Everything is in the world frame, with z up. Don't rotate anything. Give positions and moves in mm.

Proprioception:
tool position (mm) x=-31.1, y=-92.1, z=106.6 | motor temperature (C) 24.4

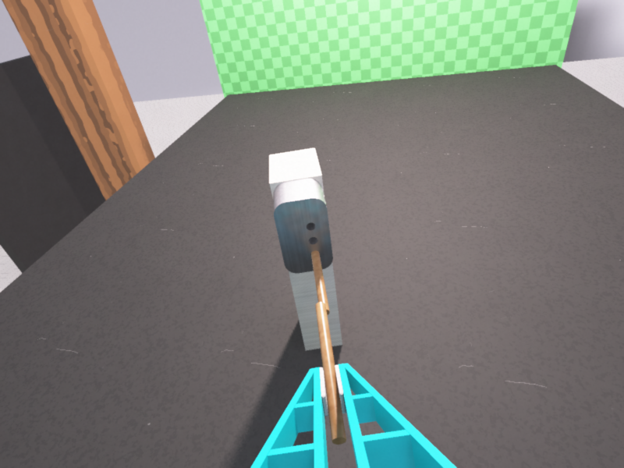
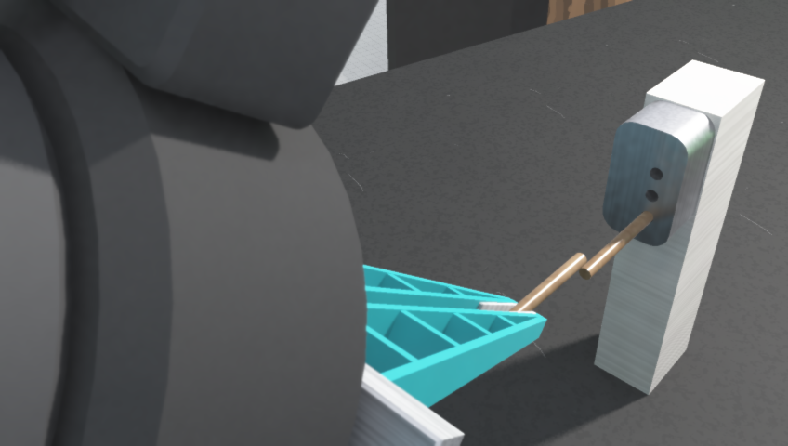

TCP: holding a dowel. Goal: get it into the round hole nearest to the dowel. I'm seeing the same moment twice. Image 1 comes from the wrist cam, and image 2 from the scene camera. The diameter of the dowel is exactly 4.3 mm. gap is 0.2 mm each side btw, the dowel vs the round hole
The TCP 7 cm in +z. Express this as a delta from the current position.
x=0.0, y=0.0, z=70.0
